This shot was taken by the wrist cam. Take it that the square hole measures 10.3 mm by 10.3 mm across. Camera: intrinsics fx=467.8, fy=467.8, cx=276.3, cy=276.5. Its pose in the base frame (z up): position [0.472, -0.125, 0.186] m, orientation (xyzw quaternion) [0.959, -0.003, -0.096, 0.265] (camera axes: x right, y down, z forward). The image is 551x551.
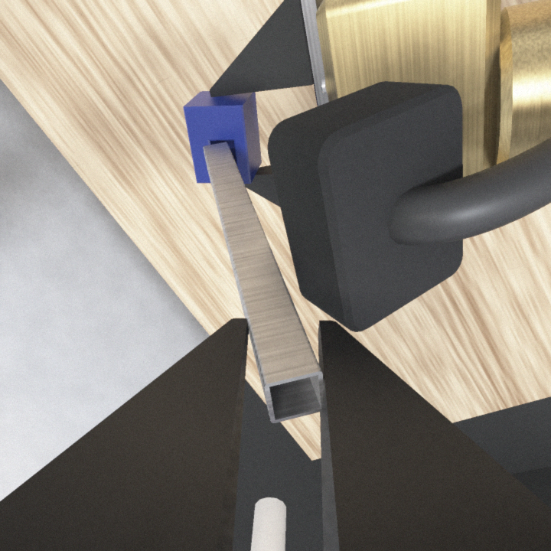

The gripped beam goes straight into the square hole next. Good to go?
No. Swing the gripped beam's tail end 21° left and 3° down in the image, pivoting on its leading end. Turn it 3° clockwise, as seen from its tail end. Shift the gripped beam 1.8 mm down in the image. Then guide it straight in.
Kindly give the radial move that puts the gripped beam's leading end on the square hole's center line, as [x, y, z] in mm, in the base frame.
[0.1, -1.8, -0.1]
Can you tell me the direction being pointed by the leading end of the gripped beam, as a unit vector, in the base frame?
[-0.38, 0.05, -0.92]
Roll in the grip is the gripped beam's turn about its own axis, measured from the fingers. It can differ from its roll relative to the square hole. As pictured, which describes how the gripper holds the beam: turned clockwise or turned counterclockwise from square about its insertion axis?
It's held turned counterclockwise from square.
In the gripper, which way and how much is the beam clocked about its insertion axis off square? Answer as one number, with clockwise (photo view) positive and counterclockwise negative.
-7°
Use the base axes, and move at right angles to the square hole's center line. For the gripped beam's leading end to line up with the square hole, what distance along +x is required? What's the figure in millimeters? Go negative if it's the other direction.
0.1
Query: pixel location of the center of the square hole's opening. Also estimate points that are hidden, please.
(223, 153)
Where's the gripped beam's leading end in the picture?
(217, 156)
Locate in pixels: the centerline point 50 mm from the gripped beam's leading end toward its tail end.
(233, 206)
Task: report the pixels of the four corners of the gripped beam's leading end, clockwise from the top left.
(202, 146), (227, 141), (231, 165), (207, 170)
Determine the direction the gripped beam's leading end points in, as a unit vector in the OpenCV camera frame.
[-0.21, -0.53, 0.82]
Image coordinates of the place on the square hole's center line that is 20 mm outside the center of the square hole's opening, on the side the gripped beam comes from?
(209, 172)
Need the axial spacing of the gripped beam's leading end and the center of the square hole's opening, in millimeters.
7.9 mm
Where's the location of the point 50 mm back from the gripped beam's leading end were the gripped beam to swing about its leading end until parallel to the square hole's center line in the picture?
(175, 214)
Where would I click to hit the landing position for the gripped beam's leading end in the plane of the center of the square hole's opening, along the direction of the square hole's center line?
(222, 149)
